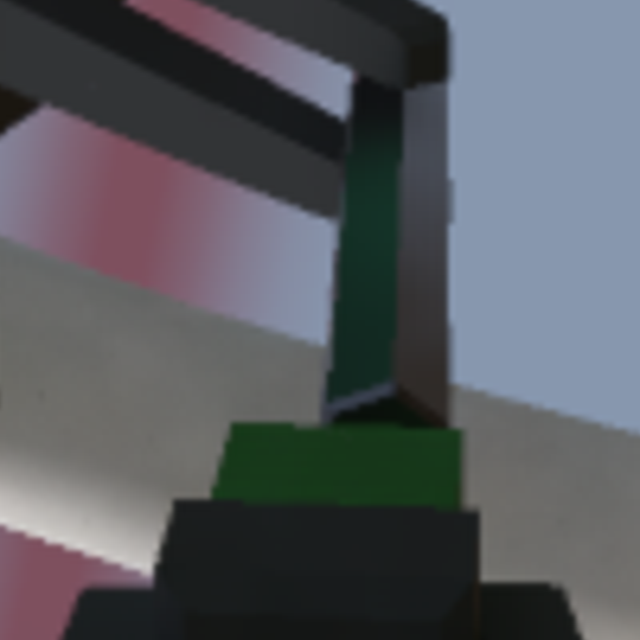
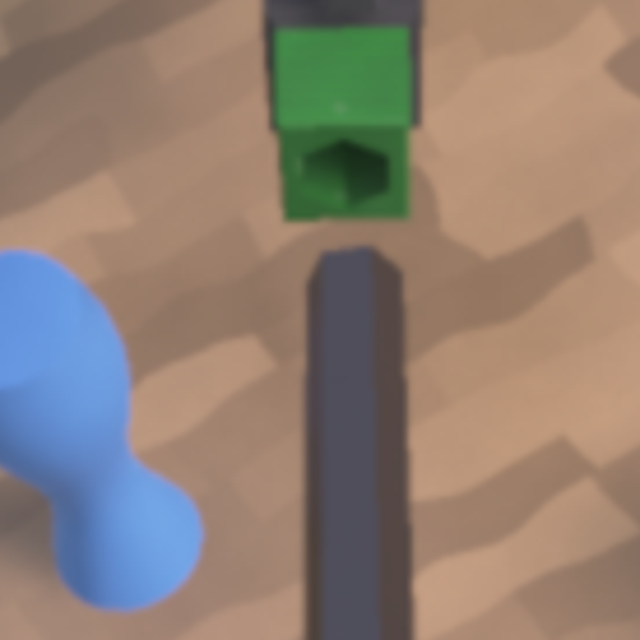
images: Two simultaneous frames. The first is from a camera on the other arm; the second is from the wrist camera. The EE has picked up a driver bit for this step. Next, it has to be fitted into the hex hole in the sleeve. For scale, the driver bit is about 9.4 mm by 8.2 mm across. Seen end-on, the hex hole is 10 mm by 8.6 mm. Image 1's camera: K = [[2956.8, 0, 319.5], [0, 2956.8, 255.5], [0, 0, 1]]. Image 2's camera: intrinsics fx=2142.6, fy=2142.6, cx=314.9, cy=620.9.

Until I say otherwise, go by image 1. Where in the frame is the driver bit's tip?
(381, 450)
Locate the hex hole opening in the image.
(348, 518)
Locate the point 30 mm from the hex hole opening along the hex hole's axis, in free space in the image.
(384, 327)
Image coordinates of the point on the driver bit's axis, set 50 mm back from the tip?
(393, 185)
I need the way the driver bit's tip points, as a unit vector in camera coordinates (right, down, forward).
[-0.04, 0.36, -0.93]
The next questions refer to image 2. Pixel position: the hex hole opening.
(344, 174)
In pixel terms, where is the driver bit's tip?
(354, 273)
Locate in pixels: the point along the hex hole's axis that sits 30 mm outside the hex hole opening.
(347, 425)
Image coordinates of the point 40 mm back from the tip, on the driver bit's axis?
(359, 624)
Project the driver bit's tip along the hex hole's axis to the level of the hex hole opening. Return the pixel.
(353, 182)
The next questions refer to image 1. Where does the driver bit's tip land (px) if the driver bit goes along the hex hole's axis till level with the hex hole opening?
(368, 529)
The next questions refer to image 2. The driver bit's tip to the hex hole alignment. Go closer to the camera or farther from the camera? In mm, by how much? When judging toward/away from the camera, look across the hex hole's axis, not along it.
Closer, 1.2 mm
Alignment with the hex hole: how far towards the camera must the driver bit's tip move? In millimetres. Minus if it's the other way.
1.2
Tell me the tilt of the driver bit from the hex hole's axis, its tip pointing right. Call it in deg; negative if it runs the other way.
0
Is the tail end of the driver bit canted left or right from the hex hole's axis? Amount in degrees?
0 degrees
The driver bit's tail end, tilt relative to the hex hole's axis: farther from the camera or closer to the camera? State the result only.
Closer
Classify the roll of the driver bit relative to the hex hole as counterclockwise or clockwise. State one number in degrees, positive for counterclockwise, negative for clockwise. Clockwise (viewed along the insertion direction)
-21
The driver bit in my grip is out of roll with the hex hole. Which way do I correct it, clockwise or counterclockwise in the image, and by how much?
Counterclockwise, by 21°.
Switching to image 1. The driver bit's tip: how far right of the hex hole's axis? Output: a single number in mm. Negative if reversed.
1.3
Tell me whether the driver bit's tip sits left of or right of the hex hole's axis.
Right
